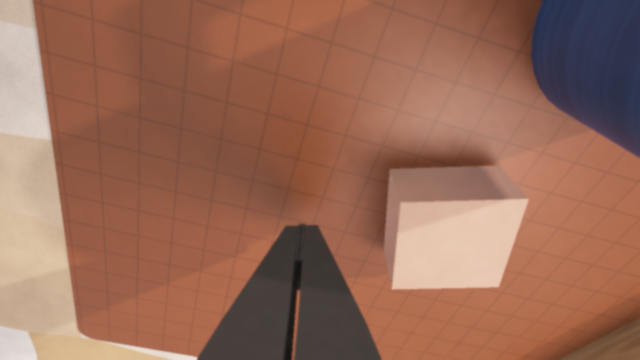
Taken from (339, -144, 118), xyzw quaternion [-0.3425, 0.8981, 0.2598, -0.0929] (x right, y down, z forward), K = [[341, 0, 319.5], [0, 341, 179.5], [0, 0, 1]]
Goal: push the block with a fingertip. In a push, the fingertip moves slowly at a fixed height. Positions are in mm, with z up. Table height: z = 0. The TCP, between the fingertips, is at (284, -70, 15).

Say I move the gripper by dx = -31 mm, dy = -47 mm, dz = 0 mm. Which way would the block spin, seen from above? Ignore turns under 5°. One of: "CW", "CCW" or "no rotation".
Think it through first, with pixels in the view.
The push goes from (302, 238) to (446, 209).
In the view, it goes mostly right.
The center of mass is at (444, 228). Projected to the push's height, it's at (447, 234).
The push's line passes above the center of mass.
Pushing right, above the center of mass, turns it clockwise.
Answer: CW
